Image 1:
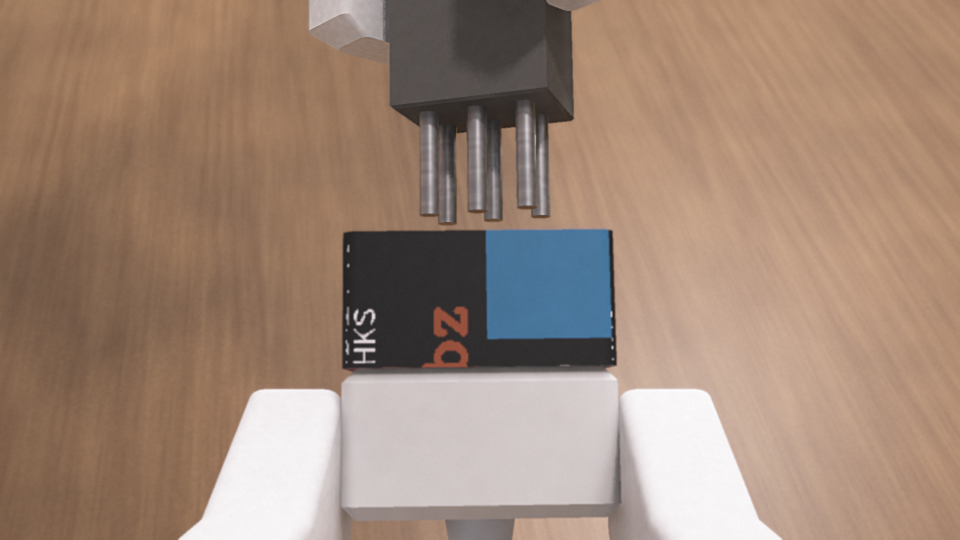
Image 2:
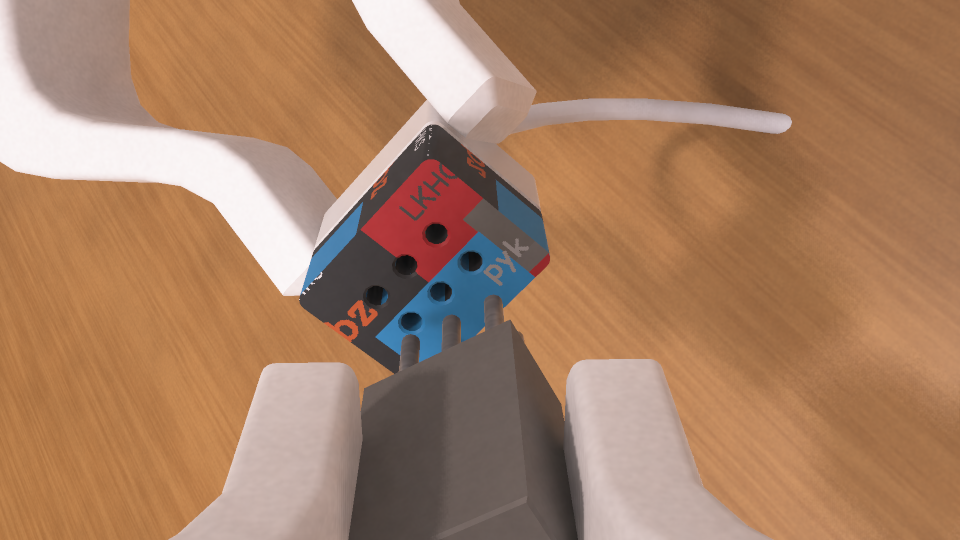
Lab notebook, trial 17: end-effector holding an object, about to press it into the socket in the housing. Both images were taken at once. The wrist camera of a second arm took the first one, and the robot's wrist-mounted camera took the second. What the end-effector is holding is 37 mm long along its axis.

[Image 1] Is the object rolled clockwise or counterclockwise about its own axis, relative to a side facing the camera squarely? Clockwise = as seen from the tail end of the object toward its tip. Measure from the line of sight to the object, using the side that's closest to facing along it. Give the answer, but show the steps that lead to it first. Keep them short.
Across its tip, its midline runs from (432, 220) to (540, 211)
Square to the camera, that would run from (428, 216) to (542, 215)
So it's rolled about 18° clockwise
=> clockwise
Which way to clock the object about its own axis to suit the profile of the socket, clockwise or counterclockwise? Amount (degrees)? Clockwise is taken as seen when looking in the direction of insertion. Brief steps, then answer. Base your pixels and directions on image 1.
Across its tip, its midline runs from (432, 220) to (540, 211)
Matched to the socket, that would run from (428, 216) to (542, 215)
So it's rolled about 20° clockwise
=> 20° counterclockwise
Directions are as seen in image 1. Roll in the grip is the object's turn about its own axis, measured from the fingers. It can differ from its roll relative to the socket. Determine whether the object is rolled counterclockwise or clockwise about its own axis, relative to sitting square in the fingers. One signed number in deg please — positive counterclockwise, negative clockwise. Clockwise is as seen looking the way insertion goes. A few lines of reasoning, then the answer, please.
Across its tip, its midline runs from (432, 220) to (540, 211)
Square in the fingers, that would run from (448, 224) to (526, 207)
So it's rolled about 28° counterclockwise
=> 28
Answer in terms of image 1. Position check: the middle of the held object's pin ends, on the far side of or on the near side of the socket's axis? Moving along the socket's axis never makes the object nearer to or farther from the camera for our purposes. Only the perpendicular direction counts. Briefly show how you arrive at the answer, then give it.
Image 1: tip at (485, 216), socket at (476, 247)
Image 2: tip at (462, 340), socket at (423, 279)
Let g be the gap along the axis, d the offset away from image 1's camera, and s the offset to the right in image 1
s ≈ 0.9 mm
In image 1 it looks 3.1 mm out along the axis: 0.99 g - 0.16 d = 3.1
In image 2 it looks 4.7 mm across the axis (right is positive): 0.78 d - 0.62 s = 4.7
Solving: g = 4.2 mm, d = 6.7 mm
=> far side
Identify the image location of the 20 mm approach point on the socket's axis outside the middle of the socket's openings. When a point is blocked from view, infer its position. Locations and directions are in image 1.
(474, 42)
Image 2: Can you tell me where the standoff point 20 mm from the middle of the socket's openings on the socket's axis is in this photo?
(417, 379)
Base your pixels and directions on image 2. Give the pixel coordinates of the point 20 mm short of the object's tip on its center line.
(464, 453)
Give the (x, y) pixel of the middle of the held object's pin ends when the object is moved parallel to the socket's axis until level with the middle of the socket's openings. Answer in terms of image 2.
(462, 320)
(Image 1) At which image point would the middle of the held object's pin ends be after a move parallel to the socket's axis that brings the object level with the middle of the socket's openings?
(486, 257)
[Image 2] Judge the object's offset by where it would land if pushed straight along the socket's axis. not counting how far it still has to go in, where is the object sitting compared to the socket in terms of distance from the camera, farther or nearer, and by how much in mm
farther, 5.1 mm
